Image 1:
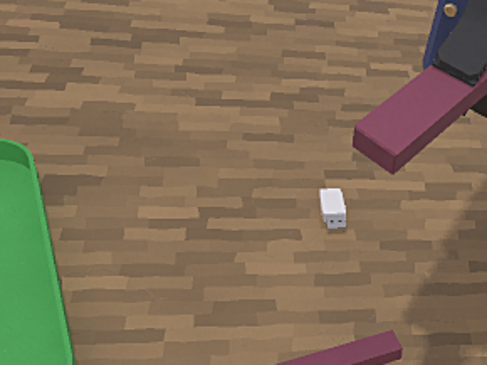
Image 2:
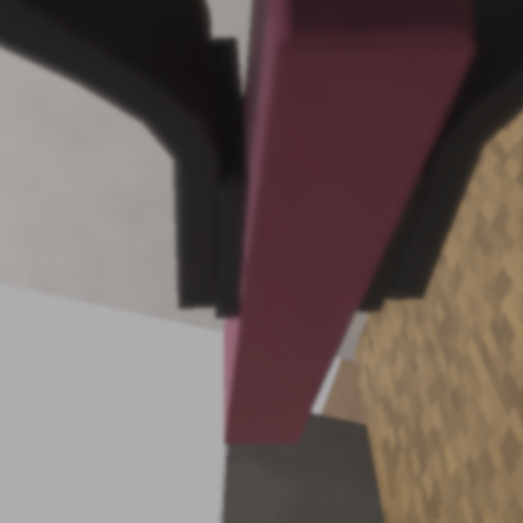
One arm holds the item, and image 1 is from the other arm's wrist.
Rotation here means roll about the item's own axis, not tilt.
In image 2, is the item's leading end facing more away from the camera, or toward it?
Away
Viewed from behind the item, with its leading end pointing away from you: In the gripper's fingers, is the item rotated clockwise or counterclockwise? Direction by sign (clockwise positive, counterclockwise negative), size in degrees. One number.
2
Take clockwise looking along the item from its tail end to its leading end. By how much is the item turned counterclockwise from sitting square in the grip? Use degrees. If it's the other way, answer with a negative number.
-2
